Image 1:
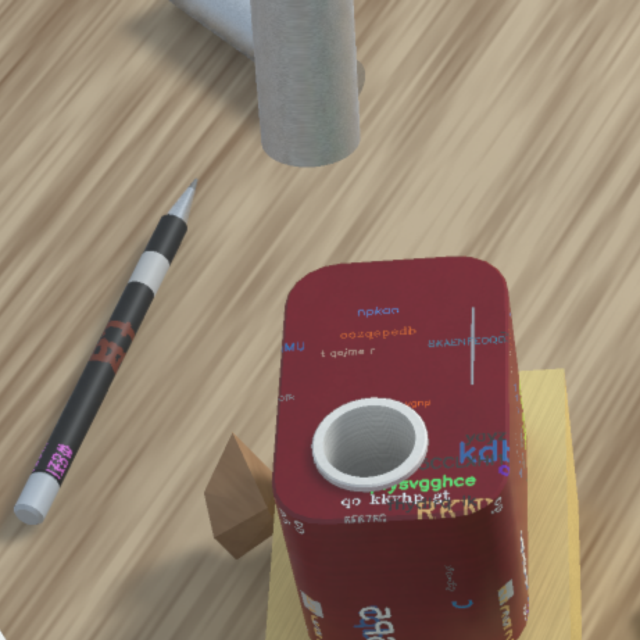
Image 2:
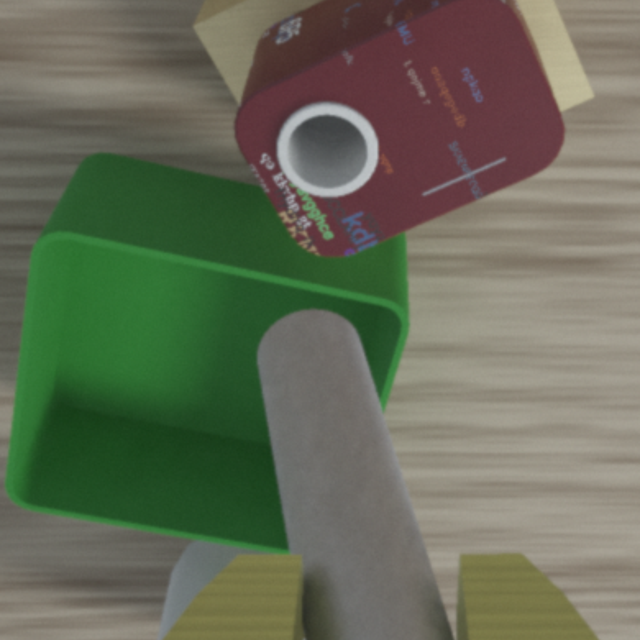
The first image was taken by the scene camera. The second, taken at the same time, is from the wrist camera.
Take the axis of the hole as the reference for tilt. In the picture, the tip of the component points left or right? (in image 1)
left

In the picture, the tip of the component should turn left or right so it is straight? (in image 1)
right

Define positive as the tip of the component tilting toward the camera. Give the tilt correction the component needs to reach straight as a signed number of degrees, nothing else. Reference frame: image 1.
-8.9

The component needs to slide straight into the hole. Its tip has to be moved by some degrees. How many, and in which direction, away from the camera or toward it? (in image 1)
8.9 degrees, away from the camera.
